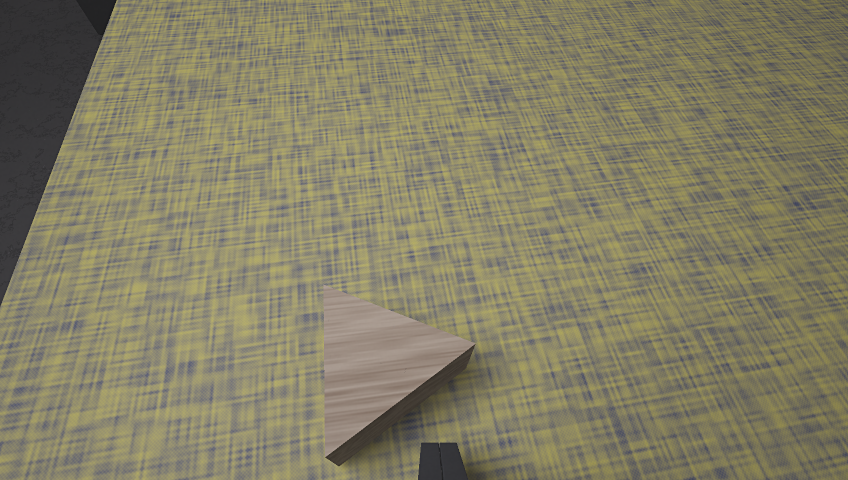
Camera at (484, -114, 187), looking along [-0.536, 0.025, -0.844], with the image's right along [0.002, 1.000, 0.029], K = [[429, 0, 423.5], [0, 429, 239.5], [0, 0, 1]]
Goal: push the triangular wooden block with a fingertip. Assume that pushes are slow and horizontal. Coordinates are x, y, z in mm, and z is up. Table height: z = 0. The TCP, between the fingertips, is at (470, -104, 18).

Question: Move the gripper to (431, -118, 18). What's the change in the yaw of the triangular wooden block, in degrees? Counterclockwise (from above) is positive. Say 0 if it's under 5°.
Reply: 30

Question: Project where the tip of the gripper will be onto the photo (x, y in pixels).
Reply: (402, 355)
